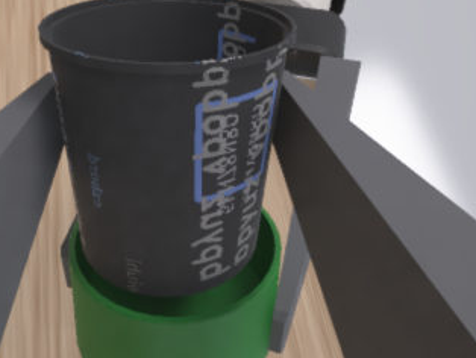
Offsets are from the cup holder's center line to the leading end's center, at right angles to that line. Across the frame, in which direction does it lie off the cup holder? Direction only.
left

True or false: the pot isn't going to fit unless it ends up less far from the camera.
True
